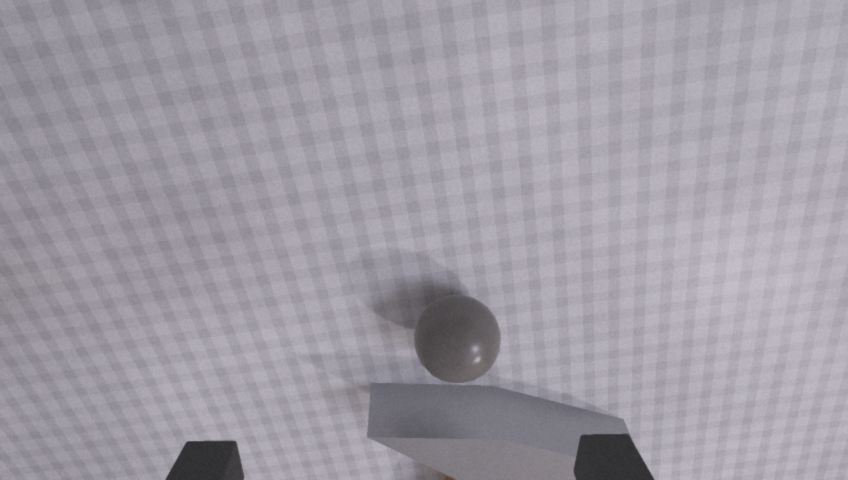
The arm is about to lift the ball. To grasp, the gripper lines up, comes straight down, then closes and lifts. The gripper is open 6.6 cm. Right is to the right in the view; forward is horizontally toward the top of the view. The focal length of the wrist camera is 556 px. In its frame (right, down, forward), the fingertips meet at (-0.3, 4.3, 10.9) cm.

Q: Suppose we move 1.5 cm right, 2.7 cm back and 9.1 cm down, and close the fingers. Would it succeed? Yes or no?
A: Yes

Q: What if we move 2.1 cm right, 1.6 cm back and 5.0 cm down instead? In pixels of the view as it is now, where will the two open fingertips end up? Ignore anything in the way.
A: (368, 351) and (594, 348)

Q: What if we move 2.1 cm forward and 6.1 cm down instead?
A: (286, 221) and (527, 220)
